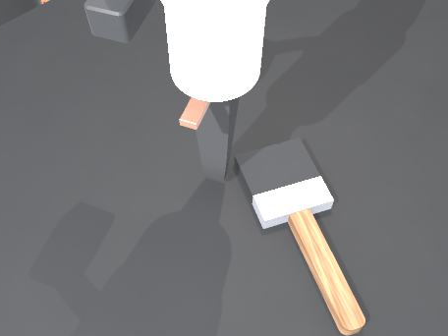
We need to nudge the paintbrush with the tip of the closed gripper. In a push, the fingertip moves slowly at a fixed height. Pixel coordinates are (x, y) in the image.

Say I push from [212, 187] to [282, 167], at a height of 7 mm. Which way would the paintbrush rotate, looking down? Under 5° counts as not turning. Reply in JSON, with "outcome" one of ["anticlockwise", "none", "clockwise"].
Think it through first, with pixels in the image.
In the image, it goes mostly right.
The center of mass is at [296, 210].
The push's line passes above the center of mass.
Pushing right, above the center of mass, turns it clockwise.
Answer: {"outcome": "clockwise"}
